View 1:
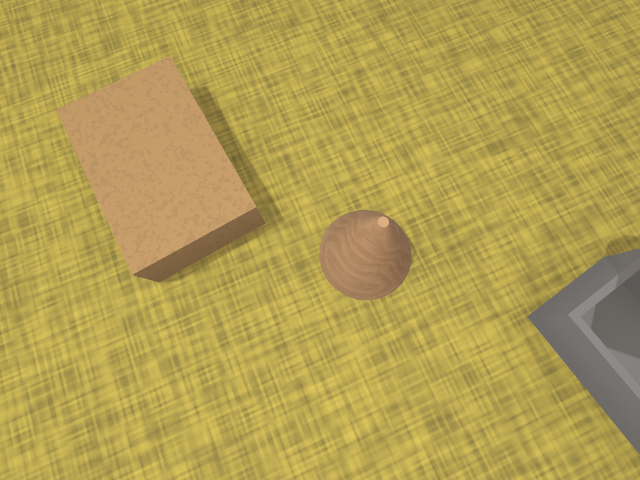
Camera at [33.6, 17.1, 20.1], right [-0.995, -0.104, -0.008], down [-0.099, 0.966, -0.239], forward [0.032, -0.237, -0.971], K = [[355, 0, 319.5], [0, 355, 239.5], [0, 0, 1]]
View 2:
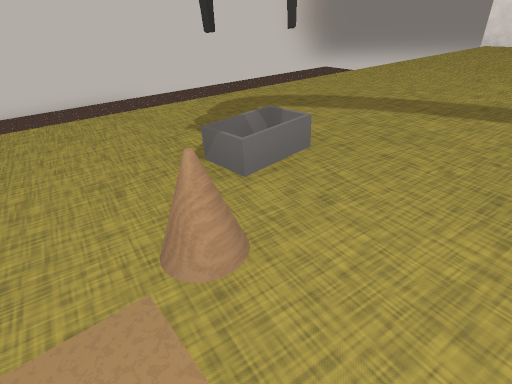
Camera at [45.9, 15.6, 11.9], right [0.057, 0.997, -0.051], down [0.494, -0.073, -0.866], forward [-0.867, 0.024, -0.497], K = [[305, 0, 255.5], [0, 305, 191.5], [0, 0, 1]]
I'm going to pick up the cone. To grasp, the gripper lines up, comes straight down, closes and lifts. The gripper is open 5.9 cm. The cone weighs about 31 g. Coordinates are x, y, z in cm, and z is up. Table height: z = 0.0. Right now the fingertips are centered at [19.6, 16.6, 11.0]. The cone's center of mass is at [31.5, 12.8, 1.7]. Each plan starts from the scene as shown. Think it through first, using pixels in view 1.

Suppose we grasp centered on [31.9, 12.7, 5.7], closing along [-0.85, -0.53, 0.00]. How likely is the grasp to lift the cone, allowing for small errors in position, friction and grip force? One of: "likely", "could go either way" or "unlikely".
Open fingertips: [309, 254] and [433, 195]
Their height above the table: 5.7 cm
Way in: clear.
The fingers overlap it by 0.6 cm from their tips.
Width at the pads: 0.9 cm
Once gripped, the pads press on it about 20° from head-on.
Weight: about 31 g
Center of mass: [368, 247], 0.1 cm horizontally from the middle of where it's gripped
The pads can hold that.
Answer: likely

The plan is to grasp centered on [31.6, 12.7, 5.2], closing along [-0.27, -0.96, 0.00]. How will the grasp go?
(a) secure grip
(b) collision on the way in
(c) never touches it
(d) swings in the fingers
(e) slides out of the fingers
Open fingertips: [354, 292] and [399, 170]
Their height above the table: 5.2 cm
Way in: clear.
The fingers overlap it by 1.2 cm from their tips.
Width at the pads: 1.2 cm
Once gripped, the pads press on it about 20° from head-on.
Weight: about 31 g
Center of mass: [368, 247], 0.0 cm horizontally from the middle of where it's gripped
The pads can hold that.
Answer: a

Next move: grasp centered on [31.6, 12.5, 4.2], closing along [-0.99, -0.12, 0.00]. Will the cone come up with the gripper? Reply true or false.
Open fingertips: [312, 231] and [438, 229]
Their height above the table: 4.2 cm
Way in: clear.
The fingers overlap it by 2.2 cm from their tips.
Width at the pads: 2.1 cm
Once gripped, the pads press on it about 20° from head-on.
Weight: about 31 g
Center of mass: [368, 247], 0.2 cm horizontally from the middle of where it's gripped
The pads can hold that.
Answer: true

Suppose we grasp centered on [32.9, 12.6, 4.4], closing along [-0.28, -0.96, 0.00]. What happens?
Open fingertips: [323, 287] and [370, 173]
Their height above the table: 4.4 cm
Way in: clear.
The fingers overlap it by 0.7 cm from their tips.
They only catch its edge, so the first finger pushes it aside.
Answer: A finger catches its edge, and pushes it aside.

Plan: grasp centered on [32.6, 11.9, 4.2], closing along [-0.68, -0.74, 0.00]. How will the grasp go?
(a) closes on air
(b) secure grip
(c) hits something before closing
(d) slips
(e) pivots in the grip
Open fingertips: [307, 256] and [399, 177]
Their height above the table: 4.2 cm
Way in: clear.
The fingers overlap it by 0.9 cm from their tips.
They meet a corner or a slope.
That's too steep for friction to hold.
Answer: d
